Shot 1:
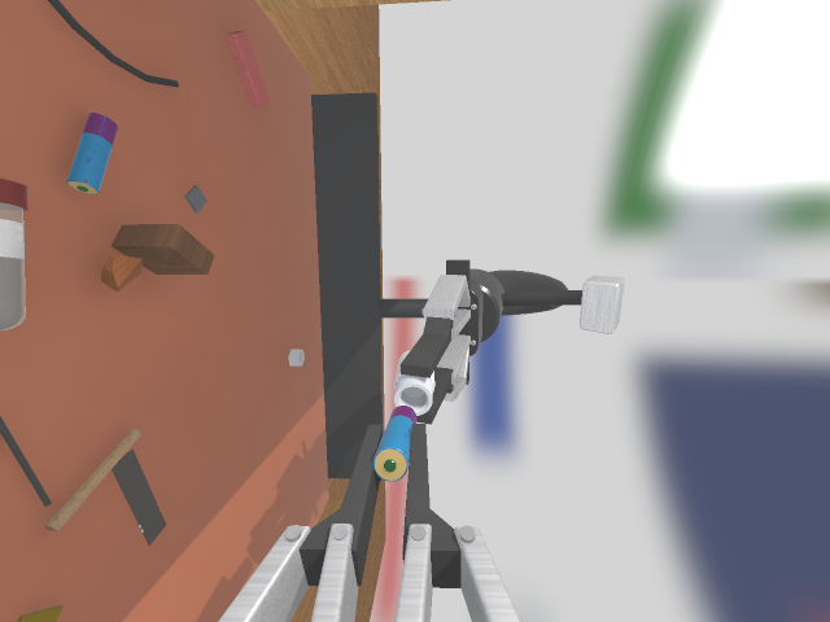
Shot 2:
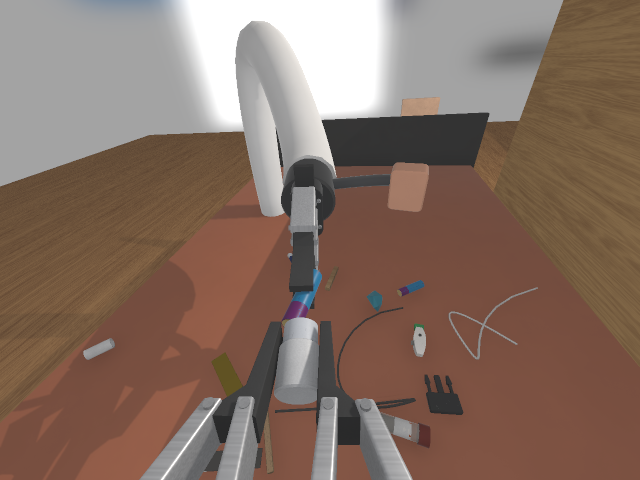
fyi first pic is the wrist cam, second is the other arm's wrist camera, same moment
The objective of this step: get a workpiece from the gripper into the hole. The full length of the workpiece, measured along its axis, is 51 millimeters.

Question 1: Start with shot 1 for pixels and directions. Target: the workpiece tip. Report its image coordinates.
(403, 417)

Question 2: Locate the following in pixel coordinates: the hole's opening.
(413, 400)

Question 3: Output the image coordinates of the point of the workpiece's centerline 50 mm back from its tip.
(390, 464)

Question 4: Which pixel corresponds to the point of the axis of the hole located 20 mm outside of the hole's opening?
(411, 424)

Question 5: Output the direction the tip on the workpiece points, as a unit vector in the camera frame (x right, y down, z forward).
[0.07, -0.04, 1.00]

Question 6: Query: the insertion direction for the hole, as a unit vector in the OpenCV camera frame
[0.04, -0.35, 0.94]

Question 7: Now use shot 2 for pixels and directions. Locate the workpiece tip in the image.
(290, 325)

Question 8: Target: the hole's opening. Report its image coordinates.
(301, 327)

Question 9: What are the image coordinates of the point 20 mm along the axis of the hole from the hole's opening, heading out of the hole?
(302, 302)

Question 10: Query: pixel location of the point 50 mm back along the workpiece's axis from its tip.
(314, 274)

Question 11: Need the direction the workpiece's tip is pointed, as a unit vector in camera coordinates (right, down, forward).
[-0.29, 0.58, -0.76]

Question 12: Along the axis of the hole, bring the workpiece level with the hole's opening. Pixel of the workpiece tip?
(290, 332)

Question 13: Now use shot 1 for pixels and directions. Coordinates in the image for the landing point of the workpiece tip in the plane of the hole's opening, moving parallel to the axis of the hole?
(404, 411)

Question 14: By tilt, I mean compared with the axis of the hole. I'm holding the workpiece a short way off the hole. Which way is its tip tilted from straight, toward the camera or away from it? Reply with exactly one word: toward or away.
away

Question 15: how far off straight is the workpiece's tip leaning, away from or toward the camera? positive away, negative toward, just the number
+17°

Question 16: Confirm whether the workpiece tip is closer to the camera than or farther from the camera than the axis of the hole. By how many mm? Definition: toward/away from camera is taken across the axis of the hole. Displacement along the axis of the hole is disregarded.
farther, 8.5 mm

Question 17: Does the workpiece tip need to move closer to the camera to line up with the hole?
yes

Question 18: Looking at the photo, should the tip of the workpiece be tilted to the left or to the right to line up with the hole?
To the left.

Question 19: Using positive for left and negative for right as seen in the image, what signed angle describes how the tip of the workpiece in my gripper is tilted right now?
-3°

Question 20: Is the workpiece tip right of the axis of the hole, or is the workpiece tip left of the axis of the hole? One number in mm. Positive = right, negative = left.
-4.2

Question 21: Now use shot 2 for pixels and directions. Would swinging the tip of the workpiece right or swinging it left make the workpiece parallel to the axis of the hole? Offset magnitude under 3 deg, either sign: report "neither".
right

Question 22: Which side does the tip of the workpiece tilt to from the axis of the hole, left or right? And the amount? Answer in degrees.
left, 18 deg
